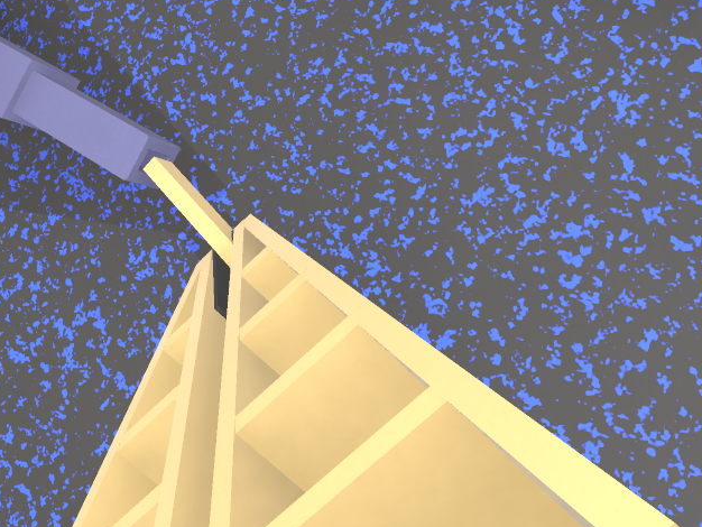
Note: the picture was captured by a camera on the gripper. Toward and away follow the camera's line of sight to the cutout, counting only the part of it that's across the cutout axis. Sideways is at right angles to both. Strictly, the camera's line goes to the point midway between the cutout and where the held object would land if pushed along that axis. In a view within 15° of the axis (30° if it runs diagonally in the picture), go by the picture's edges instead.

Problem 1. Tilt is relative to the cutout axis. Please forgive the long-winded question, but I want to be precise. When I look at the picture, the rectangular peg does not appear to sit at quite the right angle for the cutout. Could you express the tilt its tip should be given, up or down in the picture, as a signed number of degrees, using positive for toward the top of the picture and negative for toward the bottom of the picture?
-16°
